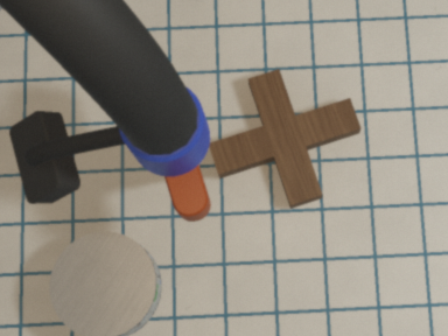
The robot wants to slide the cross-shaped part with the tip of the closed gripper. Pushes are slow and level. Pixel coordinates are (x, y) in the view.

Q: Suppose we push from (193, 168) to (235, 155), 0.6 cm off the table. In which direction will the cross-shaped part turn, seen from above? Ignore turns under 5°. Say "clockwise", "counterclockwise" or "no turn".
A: no turn
